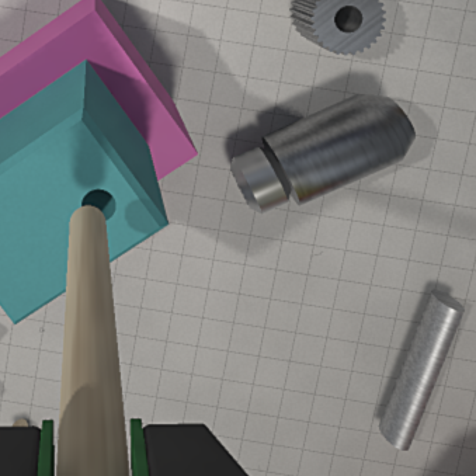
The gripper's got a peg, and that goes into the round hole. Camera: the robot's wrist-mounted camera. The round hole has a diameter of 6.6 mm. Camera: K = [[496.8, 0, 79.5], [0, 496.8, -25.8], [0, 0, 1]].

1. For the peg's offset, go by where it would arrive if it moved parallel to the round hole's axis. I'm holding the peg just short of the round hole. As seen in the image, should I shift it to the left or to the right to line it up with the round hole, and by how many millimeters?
To the right, 1.9 mm
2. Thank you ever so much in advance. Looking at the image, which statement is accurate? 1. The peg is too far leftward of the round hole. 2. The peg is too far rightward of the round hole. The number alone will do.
1
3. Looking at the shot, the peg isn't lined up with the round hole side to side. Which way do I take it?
Right
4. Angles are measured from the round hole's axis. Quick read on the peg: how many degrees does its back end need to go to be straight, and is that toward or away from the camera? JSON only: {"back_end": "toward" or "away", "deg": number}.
{"back_end": "away", "deg": 6}
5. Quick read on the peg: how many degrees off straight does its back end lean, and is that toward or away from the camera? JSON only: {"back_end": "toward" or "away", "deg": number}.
{"back_end": "toward", "deg": 6}
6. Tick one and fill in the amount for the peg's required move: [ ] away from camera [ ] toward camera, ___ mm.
Away from camera, 2.4 mm
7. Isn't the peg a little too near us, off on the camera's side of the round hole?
Yes
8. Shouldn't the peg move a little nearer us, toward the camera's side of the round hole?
No
